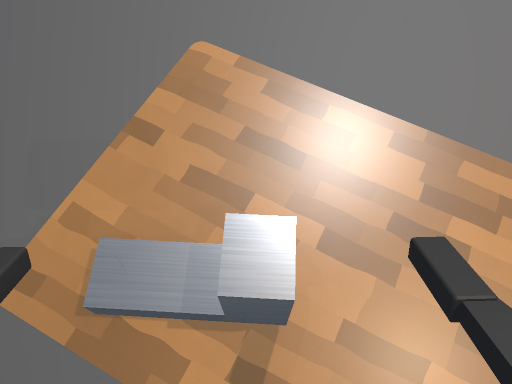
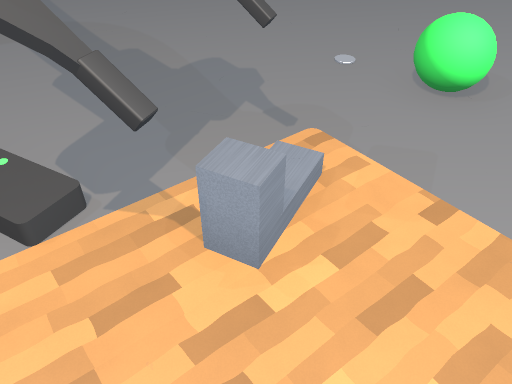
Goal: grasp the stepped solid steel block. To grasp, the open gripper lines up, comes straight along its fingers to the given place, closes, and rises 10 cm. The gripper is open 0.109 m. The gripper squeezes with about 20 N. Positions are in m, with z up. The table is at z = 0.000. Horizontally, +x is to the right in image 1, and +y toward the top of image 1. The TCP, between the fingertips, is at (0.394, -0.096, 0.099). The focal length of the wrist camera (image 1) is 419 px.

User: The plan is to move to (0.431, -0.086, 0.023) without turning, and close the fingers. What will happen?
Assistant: It's held firmly, and lifts cleanly.

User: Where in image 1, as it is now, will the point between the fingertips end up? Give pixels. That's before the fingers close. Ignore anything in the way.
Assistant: (313, 285)
